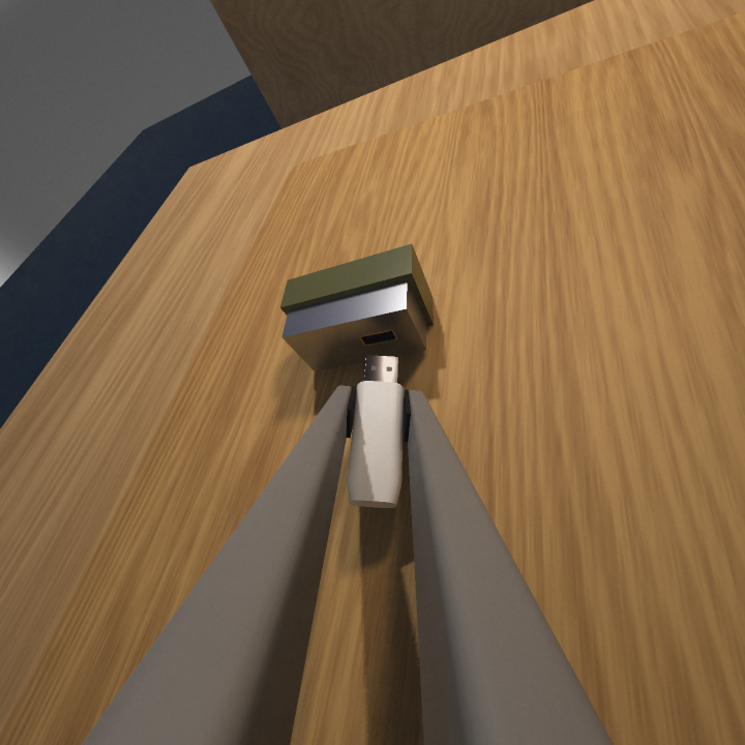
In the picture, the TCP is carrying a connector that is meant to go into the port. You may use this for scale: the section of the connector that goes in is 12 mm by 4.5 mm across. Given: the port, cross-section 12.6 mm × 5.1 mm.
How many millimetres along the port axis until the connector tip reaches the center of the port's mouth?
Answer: 9.4 mm
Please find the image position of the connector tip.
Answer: (382,358)
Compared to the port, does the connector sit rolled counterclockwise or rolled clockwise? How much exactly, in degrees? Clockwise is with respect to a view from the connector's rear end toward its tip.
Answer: Clockwise, 24 deg
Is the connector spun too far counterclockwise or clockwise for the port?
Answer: Clockwise
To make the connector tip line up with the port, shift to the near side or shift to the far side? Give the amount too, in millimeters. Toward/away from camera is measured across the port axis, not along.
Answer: Near side, 0.1 mm
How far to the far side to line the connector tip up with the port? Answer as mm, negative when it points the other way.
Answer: -0.1
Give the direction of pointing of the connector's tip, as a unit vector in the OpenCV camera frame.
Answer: [0.07, -0.84, 0.54]
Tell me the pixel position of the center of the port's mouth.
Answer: (378,338)
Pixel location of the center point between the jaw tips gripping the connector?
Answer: (379,400)
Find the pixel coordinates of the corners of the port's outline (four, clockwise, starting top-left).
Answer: (360,337), (391,330), (396,338), (365,345)
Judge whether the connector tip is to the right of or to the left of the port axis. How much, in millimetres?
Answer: Right, 1.9 mm
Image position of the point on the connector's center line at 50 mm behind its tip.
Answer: (373,500)
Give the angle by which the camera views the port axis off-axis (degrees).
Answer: 52 deg
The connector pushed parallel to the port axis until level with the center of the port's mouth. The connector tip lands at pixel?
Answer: (383,338)
